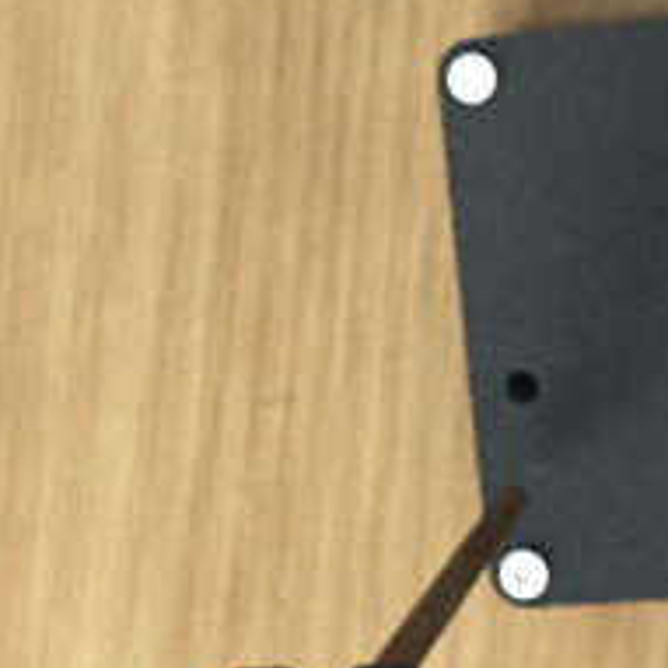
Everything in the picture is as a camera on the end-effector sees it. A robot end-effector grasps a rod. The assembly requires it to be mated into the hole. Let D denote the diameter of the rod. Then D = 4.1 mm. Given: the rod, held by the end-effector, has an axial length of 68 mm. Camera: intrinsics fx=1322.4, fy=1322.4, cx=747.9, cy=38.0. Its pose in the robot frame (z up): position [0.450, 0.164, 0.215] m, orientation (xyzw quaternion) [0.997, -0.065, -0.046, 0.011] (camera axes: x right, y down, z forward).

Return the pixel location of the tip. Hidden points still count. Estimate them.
(512, 499)
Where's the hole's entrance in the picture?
(522, 386)
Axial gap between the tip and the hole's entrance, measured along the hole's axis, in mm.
8.7 mm
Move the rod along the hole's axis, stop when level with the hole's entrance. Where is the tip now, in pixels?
(529, 475)
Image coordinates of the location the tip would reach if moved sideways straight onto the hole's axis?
(504, 406)
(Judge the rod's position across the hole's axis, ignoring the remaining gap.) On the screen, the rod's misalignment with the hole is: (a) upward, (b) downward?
(b) downward
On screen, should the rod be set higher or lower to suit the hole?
higher
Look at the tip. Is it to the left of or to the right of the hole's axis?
Right
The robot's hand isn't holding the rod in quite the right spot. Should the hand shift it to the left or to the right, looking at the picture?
It should shift it to the left.
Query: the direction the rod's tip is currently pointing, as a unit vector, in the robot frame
[0.00, 0.00, -1.00]
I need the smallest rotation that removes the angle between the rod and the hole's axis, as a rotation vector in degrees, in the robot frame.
[0, 0, 0]
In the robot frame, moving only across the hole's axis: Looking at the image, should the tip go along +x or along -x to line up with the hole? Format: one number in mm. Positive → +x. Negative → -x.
0.6
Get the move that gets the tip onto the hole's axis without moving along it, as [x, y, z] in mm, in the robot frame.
[0.6, 12.1, 0.0]
